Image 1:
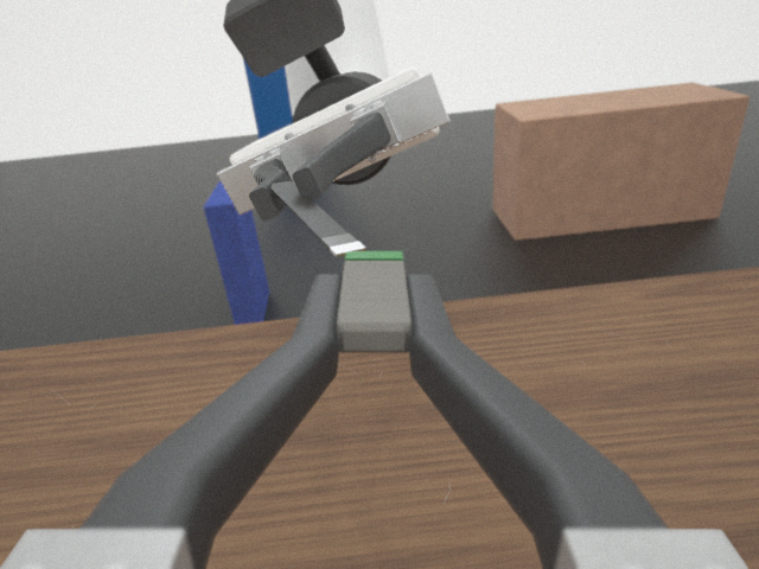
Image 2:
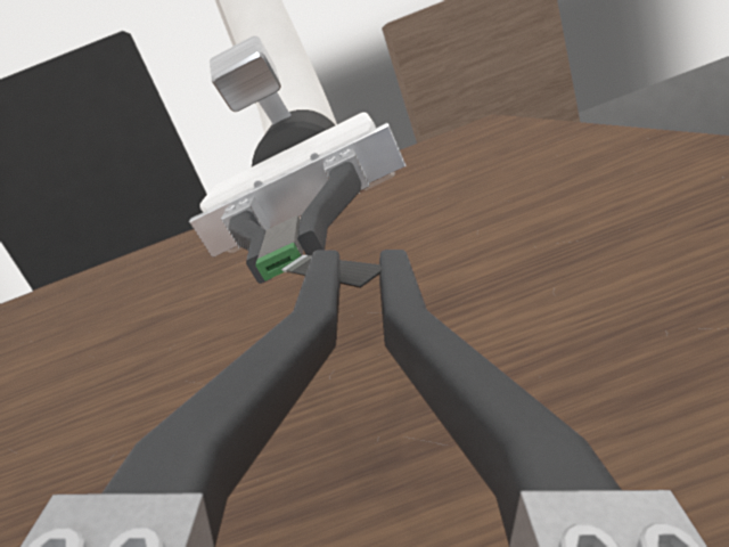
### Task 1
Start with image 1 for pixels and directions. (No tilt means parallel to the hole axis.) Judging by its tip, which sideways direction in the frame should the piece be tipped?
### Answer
Left
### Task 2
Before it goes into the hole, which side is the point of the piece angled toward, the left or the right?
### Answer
It's angled toward the right.
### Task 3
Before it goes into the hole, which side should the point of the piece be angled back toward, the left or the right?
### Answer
It should be angled back toward the left.
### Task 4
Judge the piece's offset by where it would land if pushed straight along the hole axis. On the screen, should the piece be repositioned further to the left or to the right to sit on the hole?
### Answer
It should be repositioned further to the right.
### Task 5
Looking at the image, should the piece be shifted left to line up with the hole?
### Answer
No
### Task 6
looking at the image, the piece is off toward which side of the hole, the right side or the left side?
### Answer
the left side
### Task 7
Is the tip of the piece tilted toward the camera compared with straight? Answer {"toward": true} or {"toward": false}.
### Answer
{"toward": false}
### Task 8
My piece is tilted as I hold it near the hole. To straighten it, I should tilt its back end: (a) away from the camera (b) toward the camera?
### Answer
a
